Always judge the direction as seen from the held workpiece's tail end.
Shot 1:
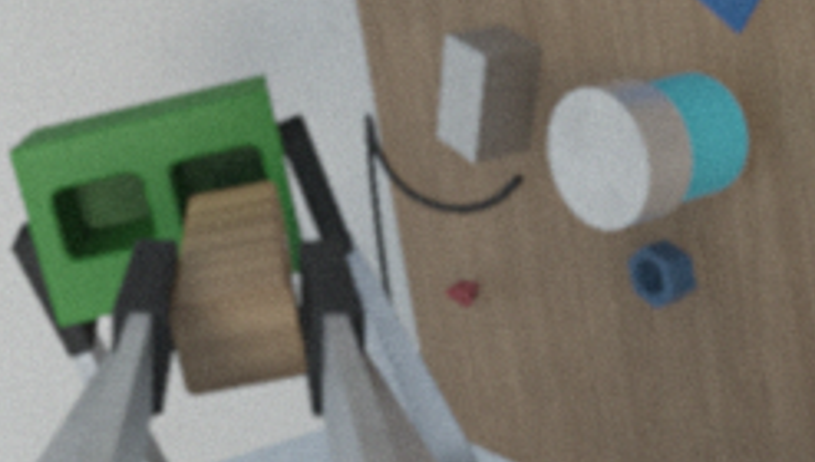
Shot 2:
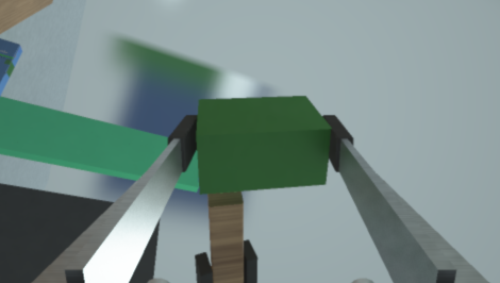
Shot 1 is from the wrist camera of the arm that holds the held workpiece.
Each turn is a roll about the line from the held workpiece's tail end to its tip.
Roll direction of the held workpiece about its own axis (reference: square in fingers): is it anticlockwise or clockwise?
Anticlockwise
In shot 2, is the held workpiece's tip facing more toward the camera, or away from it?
Toward
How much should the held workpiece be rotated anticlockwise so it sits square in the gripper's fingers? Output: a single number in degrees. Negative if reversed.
-12
